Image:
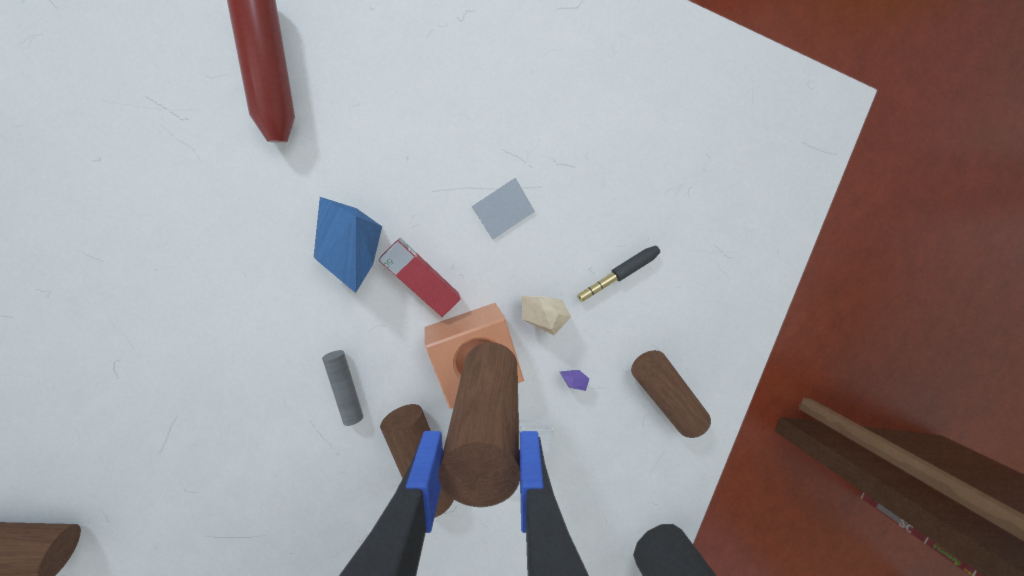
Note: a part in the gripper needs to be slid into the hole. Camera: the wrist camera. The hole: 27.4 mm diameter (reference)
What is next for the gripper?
Swing the part's rear end 13 degrees right, pivoting on its tip. Move the part 5.0 mm left and 10.1 mm away from the camera. Then slide it straight in.
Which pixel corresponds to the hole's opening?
(479,361)
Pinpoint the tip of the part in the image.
(490,366)
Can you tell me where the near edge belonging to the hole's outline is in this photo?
(472,341)
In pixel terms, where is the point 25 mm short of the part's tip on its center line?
(487,395)
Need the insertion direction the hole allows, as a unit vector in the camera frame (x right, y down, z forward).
[-0.22, -0.25, 0.94]
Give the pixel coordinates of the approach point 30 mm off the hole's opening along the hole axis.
(487,387)
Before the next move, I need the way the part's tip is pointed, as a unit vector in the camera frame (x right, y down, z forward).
[0.00, -0.32, 0.95]
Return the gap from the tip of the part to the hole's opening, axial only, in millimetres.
29.2
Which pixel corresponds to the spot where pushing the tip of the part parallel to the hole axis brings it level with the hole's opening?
(482,343)
